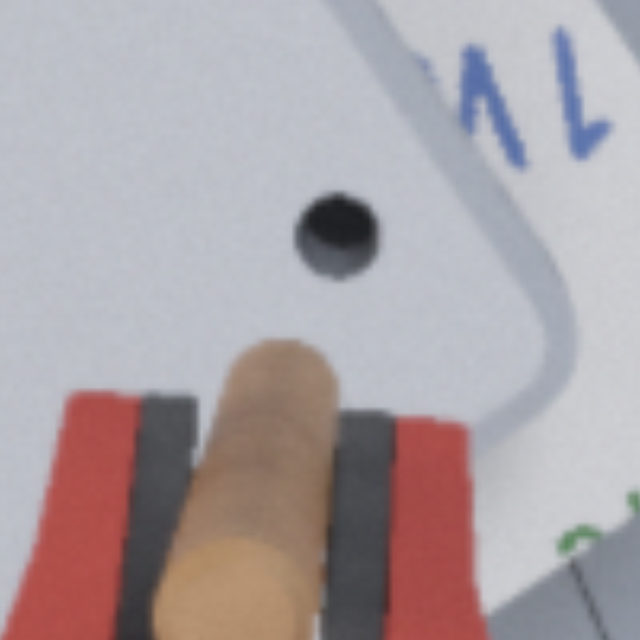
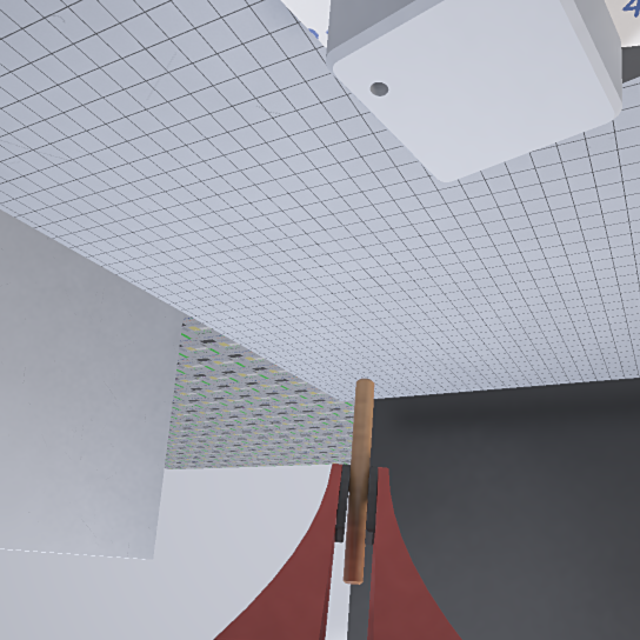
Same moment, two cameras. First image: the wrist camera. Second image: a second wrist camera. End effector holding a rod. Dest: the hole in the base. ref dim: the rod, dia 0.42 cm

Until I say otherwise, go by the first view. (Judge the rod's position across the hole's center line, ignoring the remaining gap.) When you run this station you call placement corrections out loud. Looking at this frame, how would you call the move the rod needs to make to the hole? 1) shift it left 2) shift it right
2
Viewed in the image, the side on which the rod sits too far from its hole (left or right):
Left
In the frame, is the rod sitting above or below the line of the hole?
Above
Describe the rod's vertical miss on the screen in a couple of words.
Too far up
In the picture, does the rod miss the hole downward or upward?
It misses upward in the picture.
